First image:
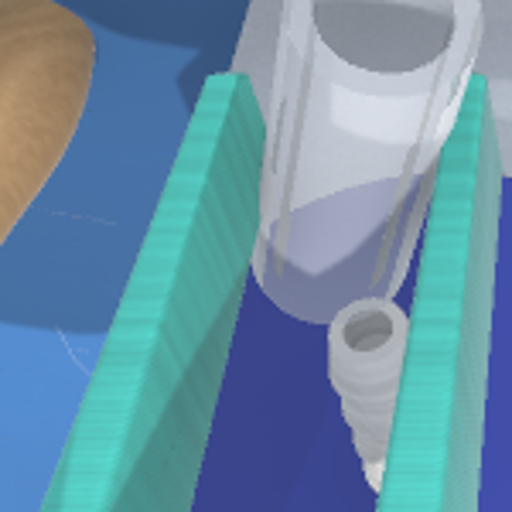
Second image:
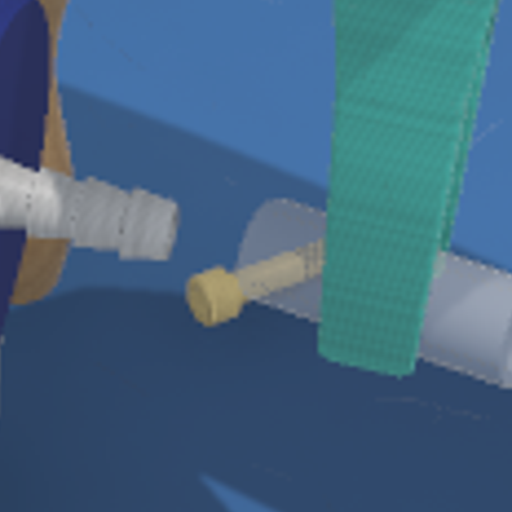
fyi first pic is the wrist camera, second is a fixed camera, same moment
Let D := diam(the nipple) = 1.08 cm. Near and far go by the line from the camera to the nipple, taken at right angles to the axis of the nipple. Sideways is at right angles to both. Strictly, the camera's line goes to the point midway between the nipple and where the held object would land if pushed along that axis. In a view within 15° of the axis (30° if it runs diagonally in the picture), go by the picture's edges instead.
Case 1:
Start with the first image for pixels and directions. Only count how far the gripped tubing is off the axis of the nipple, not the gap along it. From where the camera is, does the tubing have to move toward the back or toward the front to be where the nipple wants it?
front

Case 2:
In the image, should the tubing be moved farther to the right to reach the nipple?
Yes

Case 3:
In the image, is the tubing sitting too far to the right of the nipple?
No

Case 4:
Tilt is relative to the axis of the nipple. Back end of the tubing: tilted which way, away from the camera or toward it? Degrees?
Toward the camera, 15°

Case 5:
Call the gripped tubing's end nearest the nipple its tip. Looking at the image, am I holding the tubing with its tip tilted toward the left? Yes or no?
Yes

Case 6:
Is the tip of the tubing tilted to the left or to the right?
The tip is tilted to the left.
